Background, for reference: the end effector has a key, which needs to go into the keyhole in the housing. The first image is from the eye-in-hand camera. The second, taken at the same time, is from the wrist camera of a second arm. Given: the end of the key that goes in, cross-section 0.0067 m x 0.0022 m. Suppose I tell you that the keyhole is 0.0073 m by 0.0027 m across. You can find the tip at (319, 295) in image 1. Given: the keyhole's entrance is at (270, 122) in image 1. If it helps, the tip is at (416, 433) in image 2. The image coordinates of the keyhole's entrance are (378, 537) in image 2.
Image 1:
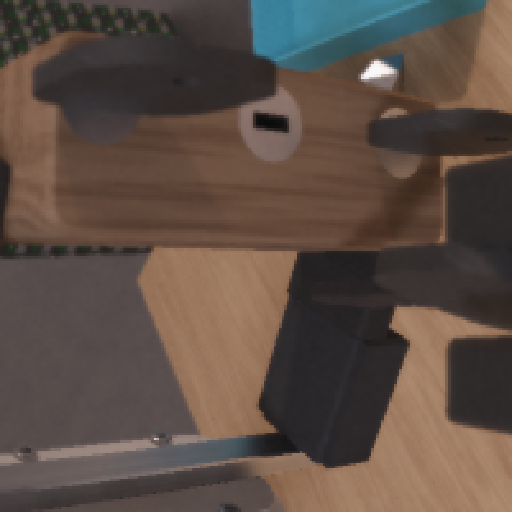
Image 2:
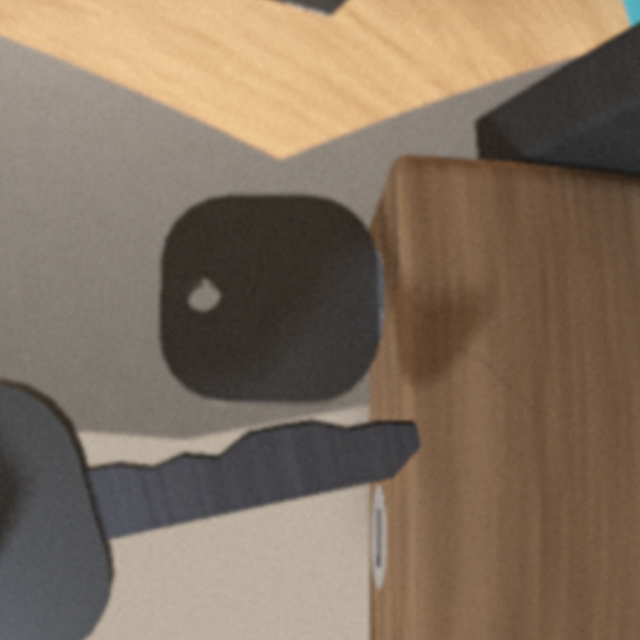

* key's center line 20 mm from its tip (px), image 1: (390, 294)
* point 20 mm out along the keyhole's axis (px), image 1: (361, 103)
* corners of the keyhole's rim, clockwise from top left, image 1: (252, 110), (288, 116), (288, 133), (252, 128)
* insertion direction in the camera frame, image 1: [-0.59, -0.04, 0.81]
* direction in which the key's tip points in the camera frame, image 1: [-0.41, -0.01, 0.91]
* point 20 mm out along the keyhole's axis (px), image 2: (215, 537)
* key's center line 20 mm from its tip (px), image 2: (197, 480)
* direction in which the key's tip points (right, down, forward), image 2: [0.98, -0.21, -0.01]
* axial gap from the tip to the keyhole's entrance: 0.0004 m
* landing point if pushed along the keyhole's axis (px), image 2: (420, 433)
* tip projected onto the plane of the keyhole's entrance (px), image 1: (318, 295)
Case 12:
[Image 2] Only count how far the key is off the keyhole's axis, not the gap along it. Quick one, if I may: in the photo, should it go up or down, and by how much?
Down, 10.8 mm
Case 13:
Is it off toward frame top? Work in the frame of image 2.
Yes
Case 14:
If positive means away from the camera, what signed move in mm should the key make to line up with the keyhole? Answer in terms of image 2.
+26.8 mm
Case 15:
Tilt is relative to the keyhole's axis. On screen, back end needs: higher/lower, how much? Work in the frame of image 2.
Higher, 12°
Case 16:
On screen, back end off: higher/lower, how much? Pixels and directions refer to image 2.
Lower, 12°
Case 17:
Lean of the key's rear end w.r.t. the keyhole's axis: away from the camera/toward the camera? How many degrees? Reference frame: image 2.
away, 1°
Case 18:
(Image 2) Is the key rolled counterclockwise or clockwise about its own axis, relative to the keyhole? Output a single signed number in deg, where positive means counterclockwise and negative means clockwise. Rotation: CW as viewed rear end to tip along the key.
-17
